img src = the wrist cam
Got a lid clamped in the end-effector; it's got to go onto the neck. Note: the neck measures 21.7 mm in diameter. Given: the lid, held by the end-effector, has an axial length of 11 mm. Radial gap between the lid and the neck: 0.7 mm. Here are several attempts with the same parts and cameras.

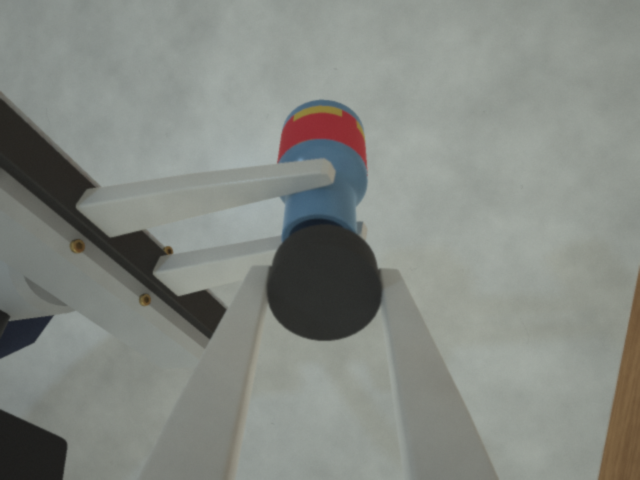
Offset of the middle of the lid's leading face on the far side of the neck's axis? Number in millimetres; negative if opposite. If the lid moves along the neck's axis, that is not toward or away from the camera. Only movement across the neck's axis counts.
-1.2
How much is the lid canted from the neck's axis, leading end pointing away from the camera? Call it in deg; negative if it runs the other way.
+19

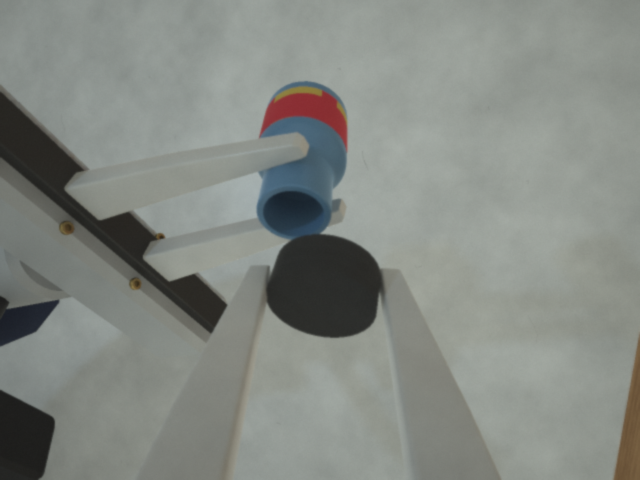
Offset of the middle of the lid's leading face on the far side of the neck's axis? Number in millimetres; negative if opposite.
+2.6
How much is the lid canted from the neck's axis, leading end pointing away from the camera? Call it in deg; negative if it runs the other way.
0

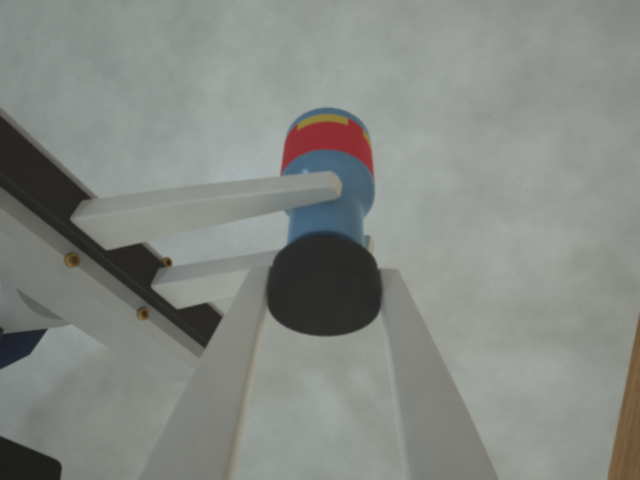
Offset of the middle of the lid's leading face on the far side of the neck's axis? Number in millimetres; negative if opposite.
0.0
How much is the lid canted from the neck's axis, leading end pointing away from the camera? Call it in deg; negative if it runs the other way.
0

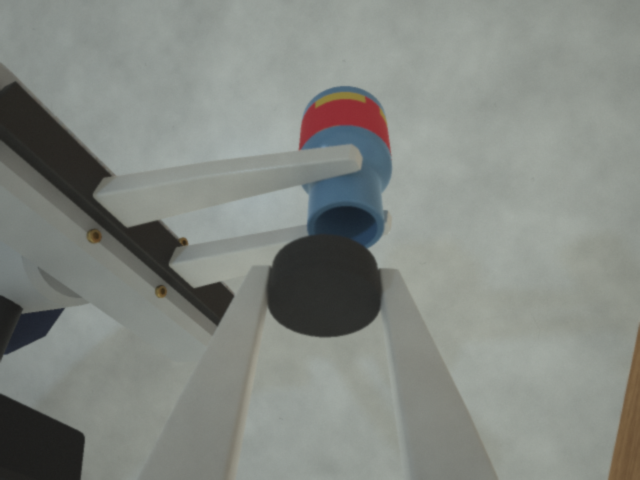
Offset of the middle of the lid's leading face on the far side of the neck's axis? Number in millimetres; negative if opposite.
+2.9
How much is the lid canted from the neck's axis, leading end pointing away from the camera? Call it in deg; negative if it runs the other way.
+3

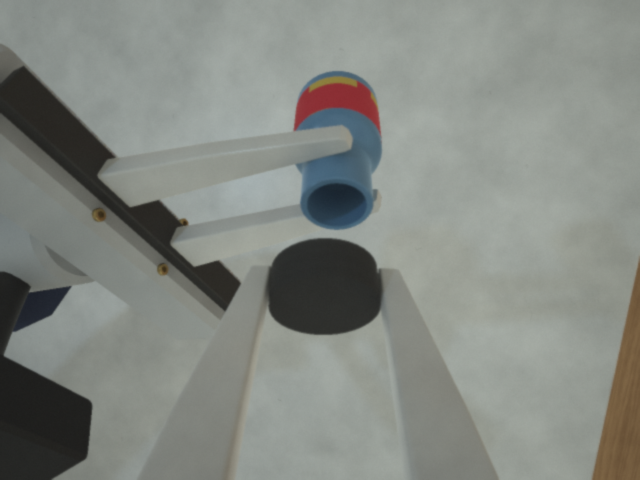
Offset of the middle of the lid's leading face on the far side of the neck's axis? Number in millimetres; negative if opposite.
+1.6
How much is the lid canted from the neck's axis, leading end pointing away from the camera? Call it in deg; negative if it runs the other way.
-2

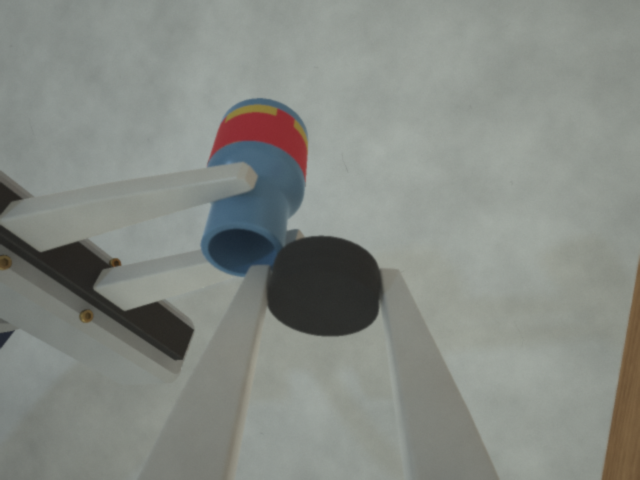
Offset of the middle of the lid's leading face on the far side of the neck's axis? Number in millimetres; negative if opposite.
+2.0
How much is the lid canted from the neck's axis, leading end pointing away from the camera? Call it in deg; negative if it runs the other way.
-1

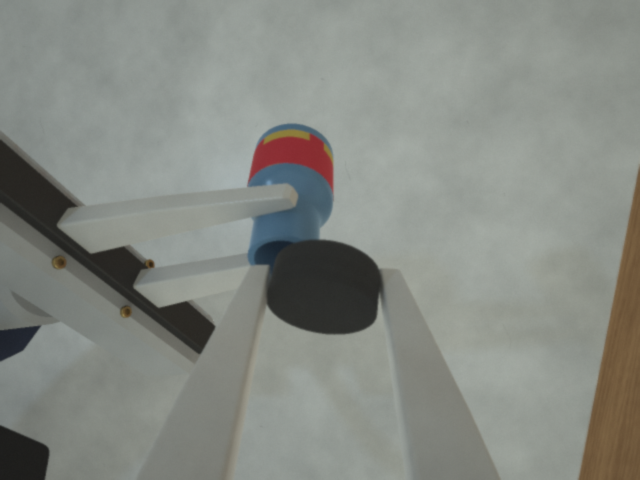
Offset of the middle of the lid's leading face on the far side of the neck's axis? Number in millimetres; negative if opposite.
-12.4
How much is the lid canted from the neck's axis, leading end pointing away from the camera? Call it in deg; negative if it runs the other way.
-6

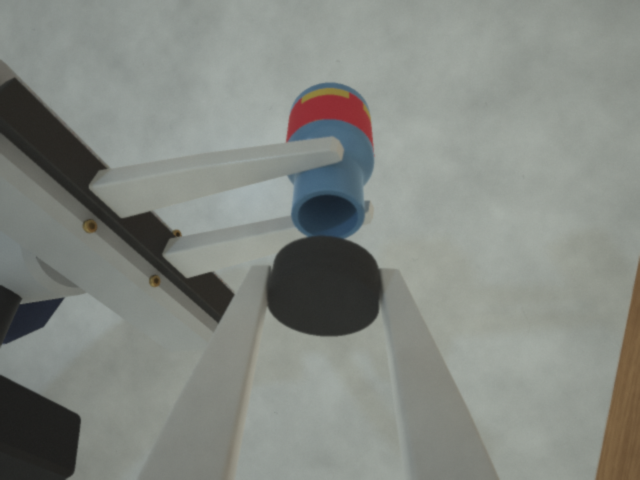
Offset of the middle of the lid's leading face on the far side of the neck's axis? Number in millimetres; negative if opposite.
+0.6
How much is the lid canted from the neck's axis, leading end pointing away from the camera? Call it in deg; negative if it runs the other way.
0
